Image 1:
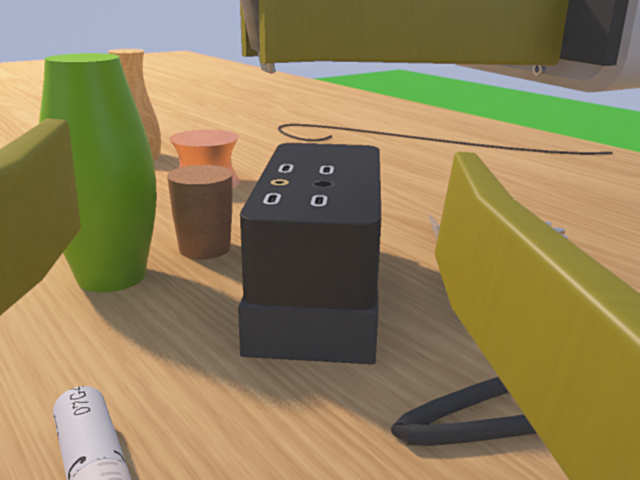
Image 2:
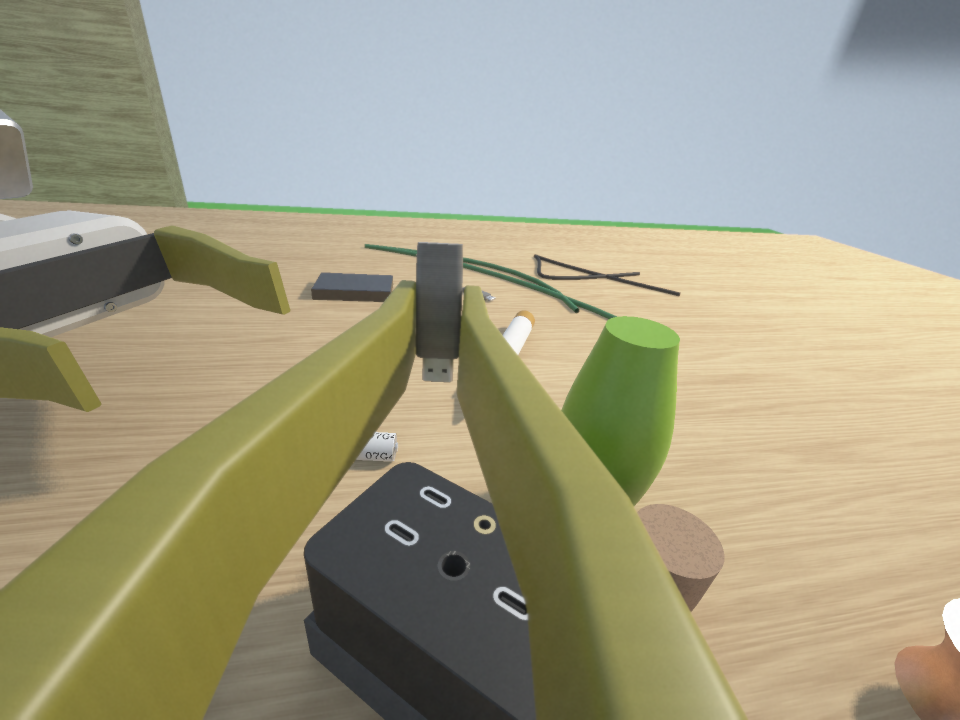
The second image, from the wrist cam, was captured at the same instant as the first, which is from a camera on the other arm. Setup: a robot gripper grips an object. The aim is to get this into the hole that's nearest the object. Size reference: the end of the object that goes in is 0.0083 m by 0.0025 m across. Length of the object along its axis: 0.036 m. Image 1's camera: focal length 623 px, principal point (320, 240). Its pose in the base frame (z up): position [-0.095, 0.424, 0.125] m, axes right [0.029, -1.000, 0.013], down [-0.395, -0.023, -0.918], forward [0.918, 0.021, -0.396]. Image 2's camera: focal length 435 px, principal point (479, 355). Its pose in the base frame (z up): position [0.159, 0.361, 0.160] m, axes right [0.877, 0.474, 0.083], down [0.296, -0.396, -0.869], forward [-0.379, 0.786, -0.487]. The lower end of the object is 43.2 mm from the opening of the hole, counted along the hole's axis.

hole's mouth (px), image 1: (272, 198)
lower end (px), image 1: (268, 71)
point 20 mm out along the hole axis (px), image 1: (271, 142)
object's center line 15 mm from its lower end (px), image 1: (258, 22)
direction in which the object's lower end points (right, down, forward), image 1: [0.16, 0.85, 0.50]
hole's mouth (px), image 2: (435, 496)
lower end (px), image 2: (437, 380)
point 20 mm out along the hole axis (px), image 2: (437, 448)
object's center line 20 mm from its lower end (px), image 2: (439, 307)
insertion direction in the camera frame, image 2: [-0.08, 0.87, 0.49]
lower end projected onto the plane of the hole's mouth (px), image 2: (432, 494)
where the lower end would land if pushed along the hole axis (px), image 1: (271, 199)
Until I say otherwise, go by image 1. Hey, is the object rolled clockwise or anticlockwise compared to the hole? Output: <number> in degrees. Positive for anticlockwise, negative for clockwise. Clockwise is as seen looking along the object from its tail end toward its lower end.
31
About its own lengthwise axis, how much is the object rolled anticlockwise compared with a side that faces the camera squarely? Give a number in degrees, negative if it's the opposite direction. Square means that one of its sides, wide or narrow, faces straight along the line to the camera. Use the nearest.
20
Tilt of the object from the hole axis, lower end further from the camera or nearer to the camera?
further
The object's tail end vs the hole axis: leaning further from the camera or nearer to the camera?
nearer
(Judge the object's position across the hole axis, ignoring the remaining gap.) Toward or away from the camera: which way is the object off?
Toward the camera
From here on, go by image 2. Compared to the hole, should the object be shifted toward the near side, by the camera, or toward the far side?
Toward the near side, 0.9 mm.
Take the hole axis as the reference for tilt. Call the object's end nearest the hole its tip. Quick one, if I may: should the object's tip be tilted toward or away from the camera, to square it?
Away
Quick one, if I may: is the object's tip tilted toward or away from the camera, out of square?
Toward
